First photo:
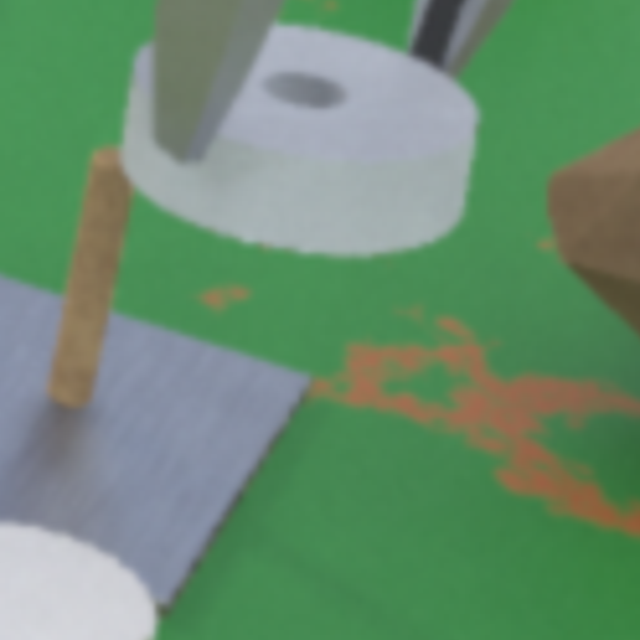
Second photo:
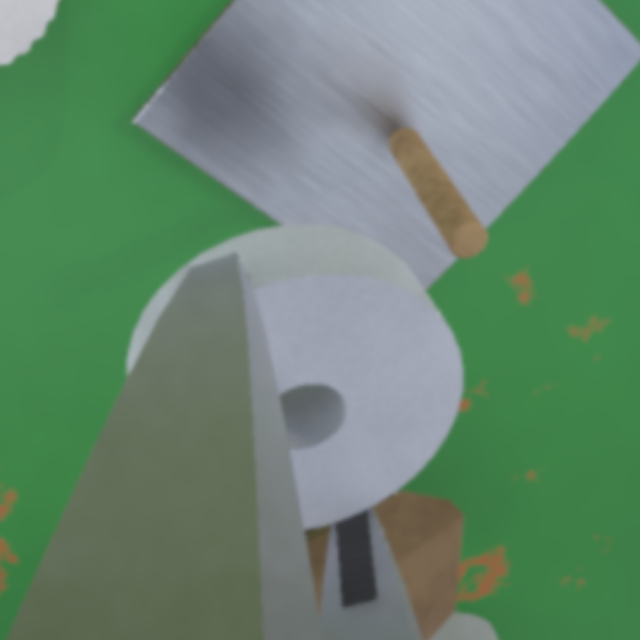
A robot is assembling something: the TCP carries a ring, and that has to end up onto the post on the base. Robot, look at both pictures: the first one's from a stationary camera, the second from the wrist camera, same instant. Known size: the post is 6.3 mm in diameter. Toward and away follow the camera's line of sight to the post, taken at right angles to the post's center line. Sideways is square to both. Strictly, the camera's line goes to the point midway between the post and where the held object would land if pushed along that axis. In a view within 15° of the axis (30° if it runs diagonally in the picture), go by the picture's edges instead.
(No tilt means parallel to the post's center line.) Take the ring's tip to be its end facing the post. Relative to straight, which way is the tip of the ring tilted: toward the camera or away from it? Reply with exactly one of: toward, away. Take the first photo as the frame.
toward
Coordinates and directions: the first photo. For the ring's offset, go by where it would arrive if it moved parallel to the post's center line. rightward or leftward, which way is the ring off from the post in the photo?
rightward
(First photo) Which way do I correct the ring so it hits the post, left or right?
left
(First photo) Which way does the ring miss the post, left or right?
right
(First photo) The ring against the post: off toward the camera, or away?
toward the camera
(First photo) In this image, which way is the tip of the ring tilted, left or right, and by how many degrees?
Right, 3 degrees
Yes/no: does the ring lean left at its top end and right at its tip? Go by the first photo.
yes
